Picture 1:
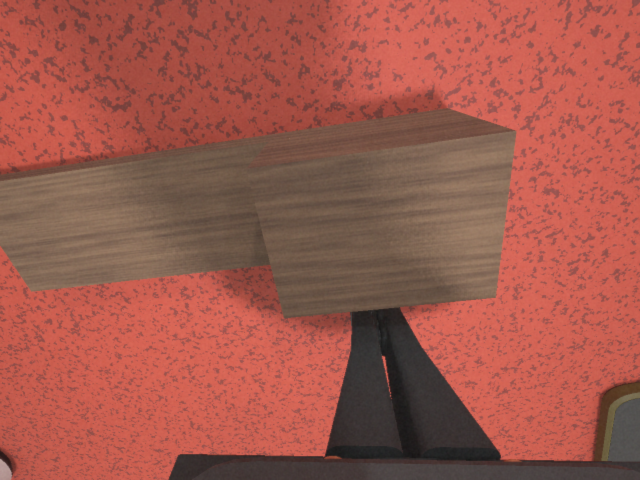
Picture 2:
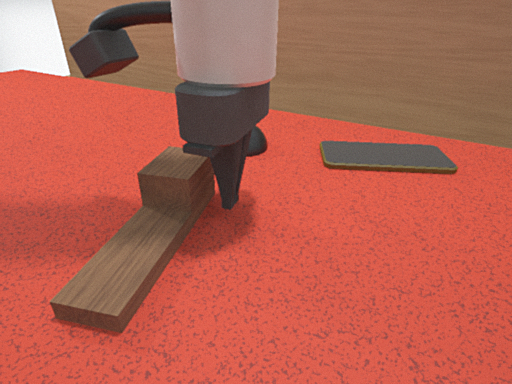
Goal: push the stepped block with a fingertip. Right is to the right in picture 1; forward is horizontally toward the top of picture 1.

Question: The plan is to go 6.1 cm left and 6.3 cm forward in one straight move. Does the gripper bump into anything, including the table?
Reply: Yes.
